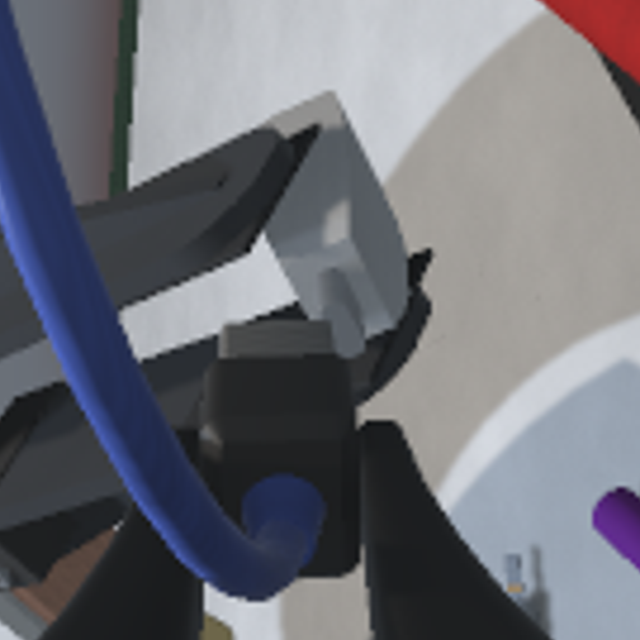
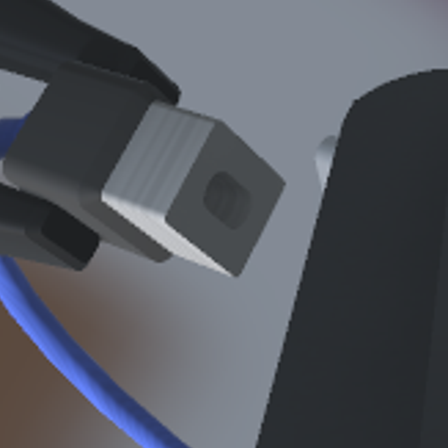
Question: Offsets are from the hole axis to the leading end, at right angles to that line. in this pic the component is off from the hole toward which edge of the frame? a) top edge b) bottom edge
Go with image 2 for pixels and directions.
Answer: a
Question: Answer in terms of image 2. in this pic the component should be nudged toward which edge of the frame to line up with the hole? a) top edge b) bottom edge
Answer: b
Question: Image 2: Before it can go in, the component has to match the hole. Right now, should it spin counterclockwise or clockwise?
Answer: counterclockwise
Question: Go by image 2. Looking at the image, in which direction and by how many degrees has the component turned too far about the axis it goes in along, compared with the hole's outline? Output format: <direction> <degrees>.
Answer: clockwise 24
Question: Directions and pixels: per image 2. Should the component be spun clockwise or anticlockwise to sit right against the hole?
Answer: anticlockwise
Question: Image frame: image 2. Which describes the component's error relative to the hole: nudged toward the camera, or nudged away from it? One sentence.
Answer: It's nudged away from the camera.
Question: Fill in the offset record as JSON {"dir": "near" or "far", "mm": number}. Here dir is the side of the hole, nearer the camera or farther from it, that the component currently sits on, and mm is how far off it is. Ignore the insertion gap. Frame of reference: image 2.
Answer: {"dir": "far", "mm": 4.2}
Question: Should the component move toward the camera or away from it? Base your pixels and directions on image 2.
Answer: toward
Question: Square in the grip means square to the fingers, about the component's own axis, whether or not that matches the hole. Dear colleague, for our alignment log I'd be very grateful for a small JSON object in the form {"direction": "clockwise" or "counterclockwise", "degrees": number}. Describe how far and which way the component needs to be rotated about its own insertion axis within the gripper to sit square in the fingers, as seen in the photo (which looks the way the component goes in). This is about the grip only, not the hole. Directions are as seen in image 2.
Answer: {"direction": "clockwise", "degrees": 15}
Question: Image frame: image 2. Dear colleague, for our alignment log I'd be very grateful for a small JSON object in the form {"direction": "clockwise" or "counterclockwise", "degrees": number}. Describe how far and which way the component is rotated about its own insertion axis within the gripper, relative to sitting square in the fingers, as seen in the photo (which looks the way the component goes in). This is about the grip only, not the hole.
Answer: {"direction": "counterclockwise", "degrees": 15}
